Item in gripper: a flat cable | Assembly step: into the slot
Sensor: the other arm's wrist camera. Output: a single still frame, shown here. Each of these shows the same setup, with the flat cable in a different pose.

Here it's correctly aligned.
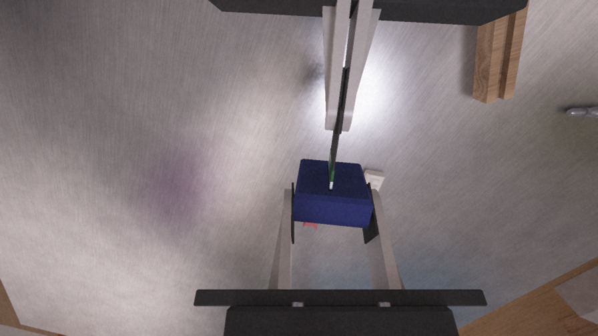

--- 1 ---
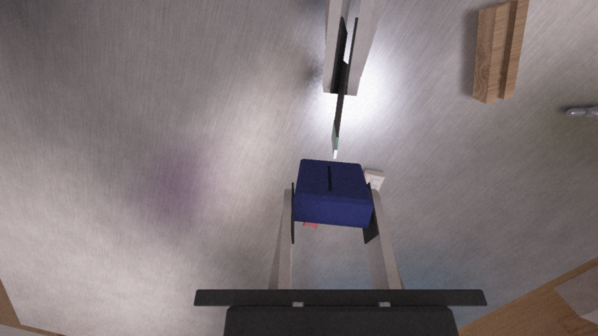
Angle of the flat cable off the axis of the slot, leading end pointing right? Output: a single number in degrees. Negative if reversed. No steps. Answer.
0

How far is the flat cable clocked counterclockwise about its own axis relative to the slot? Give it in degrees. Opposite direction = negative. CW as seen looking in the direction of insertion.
0

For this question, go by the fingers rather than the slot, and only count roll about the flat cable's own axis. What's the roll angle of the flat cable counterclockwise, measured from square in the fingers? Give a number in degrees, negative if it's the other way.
11

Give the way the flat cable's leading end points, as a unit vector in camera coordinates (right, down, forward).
[-0.05, 0.87, 0.49]
